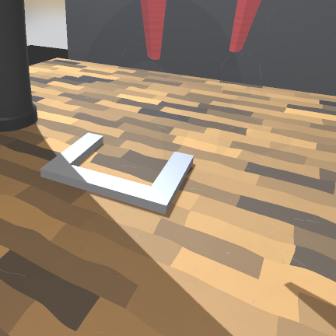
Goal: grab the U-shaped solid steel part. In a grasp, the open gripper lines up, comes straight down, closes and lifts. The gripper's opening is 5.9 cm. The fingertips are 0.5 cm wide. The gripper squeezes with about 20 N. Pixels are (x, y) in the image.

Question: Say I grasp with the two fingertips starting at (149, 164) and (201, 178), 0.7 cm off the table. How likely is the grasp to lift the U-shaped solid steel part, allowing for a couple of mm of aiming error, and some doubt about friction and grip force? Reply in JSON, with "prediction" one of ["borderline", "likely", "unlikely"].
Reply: {"prediction": "borderline"}
